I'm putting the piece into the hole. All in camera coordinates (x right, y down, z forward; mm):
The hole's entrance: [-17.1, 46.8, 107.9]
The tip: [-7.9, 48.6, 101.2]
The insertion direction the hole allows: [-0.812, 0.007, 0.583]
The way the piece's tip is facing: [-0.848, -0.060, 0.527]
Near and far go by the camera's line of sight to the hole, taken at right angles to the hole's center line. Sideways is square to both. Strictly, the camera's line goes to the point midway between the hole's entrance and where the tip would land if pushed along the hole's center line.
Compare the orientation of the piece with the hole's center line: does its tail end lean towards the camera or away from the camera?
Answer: away
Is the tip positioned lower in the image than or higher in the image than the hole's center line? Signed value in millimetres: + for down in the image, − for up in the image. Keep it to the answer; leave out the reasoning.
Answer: 1.6
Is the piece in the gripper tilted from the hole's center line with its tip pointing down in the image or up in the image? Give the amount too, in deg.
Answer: 1° up
